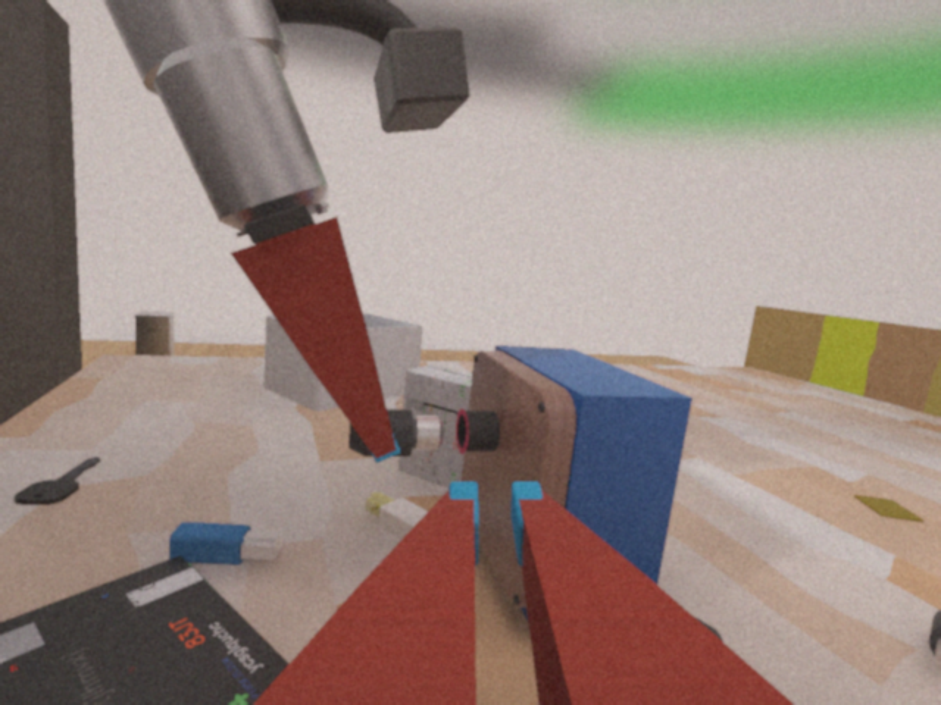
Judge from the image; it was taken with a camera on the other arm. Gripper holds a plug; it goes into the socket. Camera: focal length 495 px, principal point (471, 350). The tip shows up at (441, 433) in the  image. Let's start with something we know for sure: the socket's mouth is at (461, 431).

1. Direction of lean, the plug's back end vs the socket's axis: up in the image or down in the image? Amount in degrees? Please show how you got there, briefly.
Tip at (441, 433)
30 mm back along its center line: (372, 432)
If it were straight, that would be at (372, 433)
The difference has a component of 0.5 px up in the image
At about 2.37 px/mm, that's 0.5 / 2.37 = 0.2 mm
Its back end leans asin(0.2 / 30) = 0° that way
Answer: 0 degrees

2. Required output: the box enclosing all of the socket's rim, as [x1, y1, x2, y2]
[457, 413, 466, 448]

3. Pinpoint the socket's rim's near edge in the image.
(466, 431)

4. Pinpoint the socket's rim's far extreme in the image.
(457, 431)

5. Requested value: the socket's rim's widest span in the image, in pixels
35

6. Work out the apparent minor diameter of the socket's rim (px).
10

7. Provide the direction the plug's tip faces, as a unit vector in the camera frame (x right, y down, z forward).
[0.96, 0.05, 0.27]

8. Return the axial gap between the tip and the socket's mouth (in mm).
9.4

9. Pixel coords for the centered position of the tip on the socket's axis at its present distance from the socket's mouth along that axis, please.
(441, 431)

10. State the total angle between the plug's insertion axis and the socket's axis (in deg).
2
